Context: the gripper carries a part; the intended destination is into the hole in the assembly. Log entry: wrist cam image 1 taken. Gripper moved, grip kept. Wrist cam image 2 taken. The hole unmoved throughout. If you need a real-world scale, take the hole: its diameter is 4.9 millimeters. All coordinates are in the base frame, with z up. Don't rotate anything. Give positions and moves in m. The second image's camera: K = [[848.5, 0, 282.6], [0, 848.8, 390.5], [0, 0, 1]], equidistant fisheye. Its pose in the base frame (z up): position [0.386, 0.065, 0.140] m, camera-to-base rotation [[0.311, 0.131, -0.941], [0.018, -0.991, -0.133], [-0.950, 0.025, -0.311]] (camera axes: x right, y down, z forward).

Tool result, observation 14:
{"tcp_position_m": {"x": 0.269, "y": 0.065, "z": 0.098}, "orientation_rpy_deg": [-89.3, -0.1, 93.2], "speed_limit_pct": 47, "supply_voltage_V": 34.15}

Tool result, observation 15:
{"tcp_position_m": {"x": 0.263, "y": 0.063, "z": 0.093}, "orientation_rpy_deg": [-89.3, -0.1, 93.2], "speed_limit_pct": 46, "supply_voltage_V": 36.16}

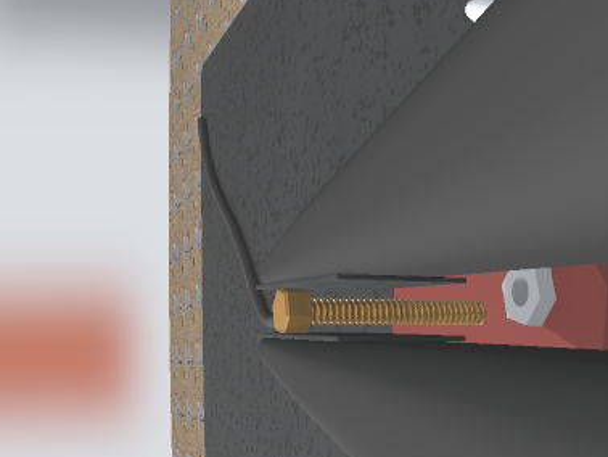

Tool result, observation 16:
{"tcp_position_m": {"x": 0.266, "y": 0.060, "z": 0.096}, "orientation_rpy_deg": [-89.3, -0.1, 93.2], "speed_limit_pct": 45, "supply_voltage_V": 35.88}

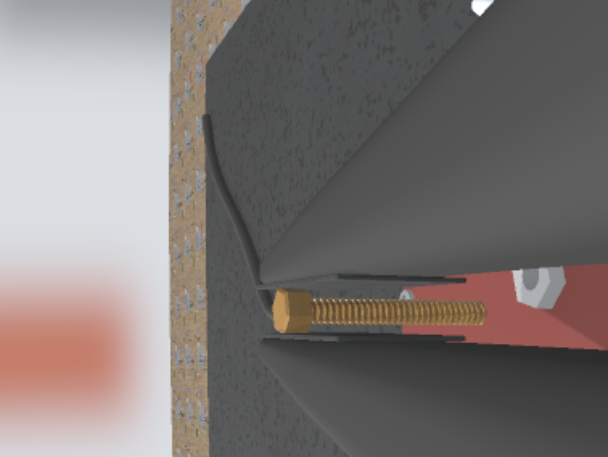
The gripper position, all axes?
{"x": 0.266, "y": 0.060, "z": 0.096}
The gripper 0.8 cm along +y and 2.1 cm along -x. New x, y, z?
{"x": 0.245, "y": 0.068, "z": 0.096}
